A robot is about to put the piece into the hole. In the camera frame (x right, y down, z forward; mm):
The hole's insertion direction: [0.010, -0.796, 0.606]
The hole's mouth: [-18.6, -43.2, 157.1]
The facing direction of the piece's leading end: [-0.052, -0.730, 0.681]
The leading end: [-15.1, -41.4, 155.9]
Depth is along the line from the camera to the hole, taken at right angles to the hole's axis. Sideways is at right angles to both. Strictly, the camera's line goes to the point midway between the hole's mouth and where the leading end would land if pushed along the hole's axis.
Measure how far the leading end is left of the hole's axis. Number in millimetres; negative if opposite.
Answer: -3
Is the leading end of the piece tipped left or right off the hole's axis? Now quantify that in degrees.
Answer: 2.5° left
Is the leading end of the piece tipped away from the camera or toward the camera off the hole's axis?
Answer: Away
